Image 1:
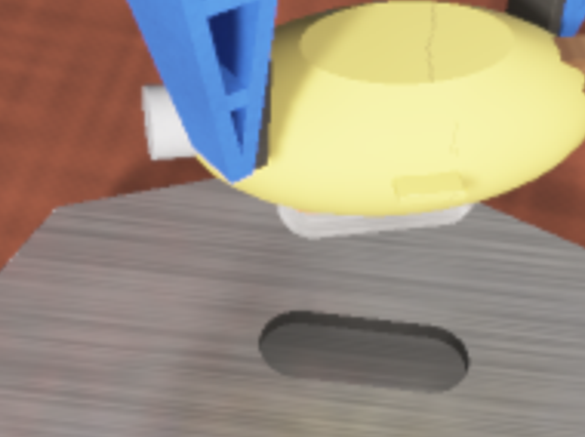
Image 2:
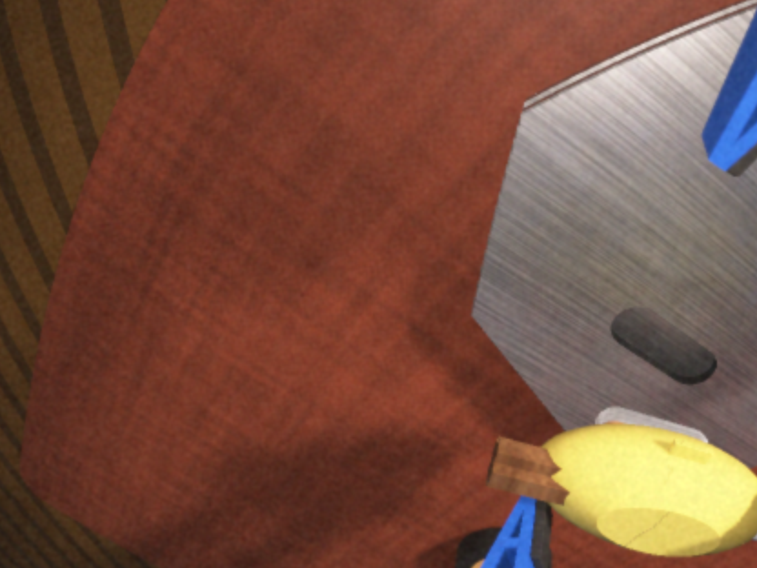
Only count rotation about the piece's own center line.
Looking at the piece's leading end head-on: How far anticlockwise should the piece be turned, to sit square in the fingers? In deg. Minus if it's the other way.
-24.4

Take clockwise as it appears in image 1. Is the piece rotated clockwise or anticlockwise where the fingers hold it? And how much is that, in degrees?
clockwise, 24.4°

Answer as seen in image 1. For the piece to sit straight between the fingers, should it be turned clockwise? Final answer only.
no
